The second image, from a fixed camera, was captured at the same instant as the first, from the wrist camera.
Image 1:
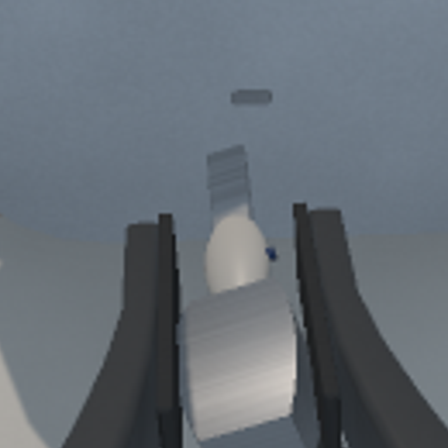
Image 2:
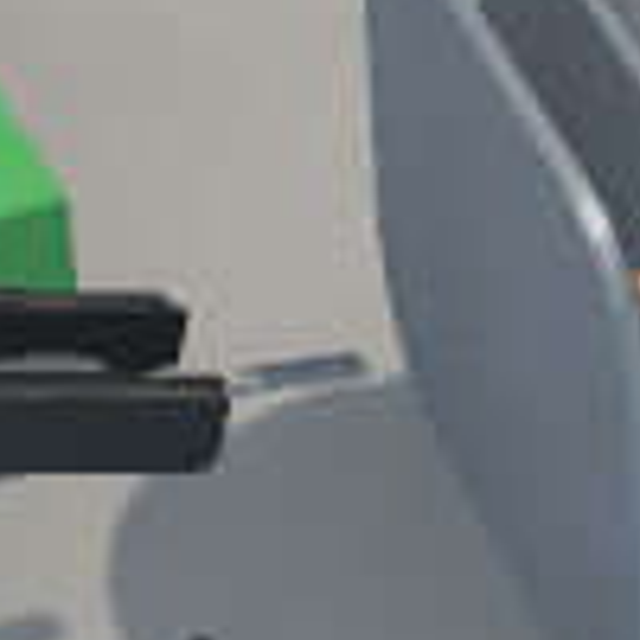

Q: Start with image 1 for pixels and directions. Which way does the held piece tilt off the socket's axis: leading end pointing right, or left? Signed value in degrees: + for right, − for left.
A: -1

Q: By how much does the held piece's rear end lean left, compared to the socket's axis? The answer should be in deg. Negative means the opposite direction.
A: -1

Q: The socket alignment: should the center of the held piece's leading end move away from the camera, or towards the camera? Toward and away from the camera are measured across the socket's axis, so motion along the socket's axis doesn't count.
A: Away

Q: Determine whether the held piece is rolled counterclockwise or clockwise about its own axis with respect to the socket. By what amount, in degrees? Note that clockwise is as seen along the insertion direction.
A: Can't tell exactly from this view: probably between 10° counterclockwise and 39° counterclockwise. I'd look again from closer, or from another side.

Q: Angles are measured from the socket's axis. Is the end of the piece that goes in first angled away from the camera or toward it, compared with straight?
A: away

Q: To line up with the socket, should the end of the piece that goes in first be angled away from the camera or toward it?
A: toward

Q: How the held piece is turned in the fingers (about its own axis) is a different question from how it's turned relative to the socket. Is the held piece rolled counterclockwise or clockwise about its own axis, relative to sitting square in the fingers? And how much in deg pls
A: Can't tell exactly from this view: somewhere between 7° counterclockwise and 36° counterclockwise. A closer look or another angle would help.
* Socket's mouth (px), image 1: [251, 97]
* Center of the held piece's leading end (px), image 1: [226, 154]
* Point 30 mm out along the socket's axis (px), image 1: [269, 278]
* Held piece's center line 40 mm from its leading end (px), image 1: [250, 402]
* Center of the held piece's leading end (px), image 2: [360, 364]
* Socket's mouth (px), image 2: [484, 371]
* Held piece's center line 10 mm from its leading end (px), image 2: [269, 377]
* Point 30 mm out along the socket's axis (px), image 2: [210, 438]
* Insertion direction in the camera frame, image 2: [0.95, -0.20, 0.24]
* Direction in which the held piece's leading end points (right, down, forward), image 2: [0.95, -0.10, 0.31]
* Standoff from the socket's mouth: 12.4 mm
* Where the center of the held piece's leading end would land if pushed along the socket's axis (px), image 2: [472, 337]
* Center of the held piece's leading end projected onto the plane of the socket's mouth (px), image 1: [221, 85]
